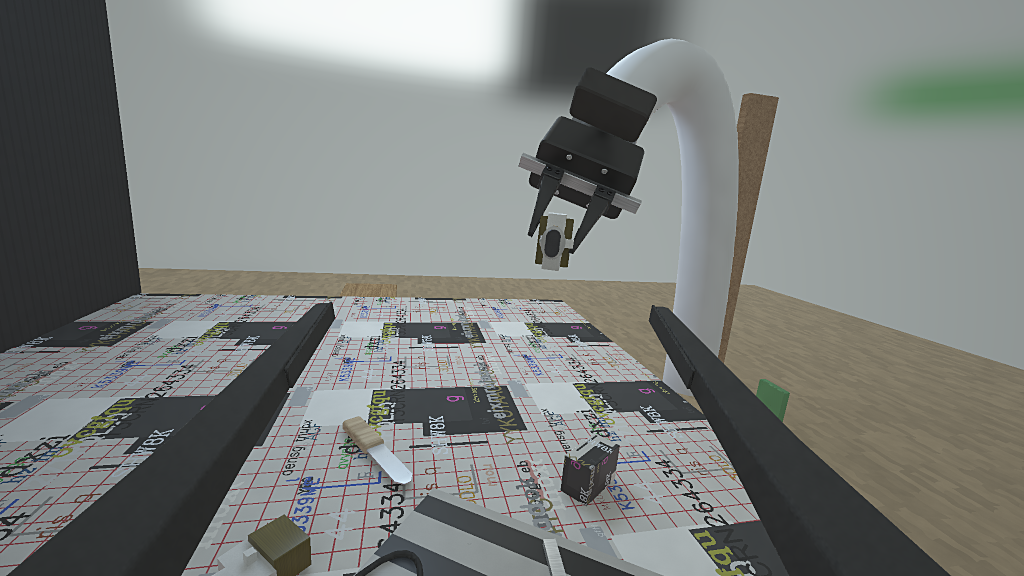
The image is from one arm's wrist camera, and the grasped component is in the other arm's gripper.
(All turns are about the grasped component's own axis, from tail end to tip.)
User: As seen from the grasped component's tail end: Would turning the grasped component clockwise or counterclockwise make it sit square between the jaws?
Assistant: counterclockwise
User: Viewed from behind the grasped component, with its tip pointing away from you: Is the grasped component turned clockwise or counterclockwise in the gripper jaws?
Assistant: clockwise
